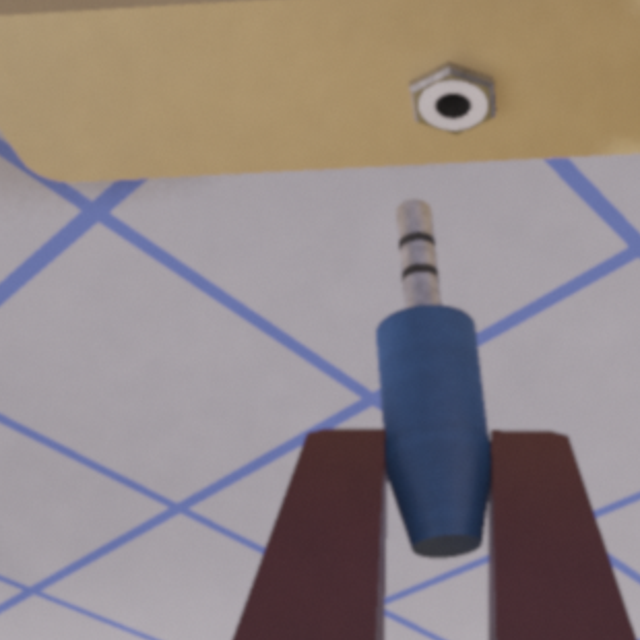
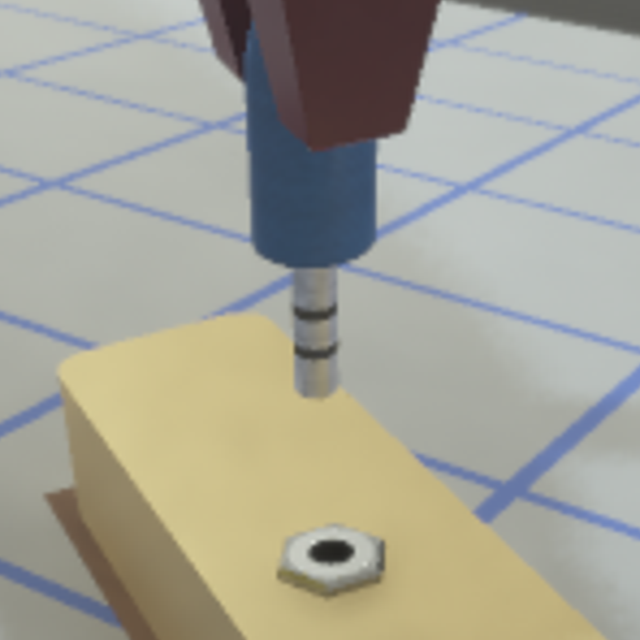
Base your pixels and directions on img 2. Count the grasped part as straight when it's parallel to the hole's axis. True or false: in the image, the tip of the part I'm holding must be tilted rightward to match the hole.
True

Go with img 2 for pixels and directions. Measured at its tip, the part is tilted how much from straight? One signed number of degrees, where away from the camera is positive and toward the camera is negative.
+5.4°

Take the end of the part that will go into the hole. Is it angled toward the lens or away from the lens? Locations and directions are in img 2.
Away from the lens

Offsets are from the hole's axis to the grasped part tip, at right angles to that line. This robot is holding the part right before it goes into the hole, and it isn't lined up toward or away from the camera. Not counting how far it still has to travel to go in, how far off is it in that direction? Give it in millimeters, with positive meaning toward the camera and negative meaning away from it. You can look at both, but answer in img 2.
-3.9 mm
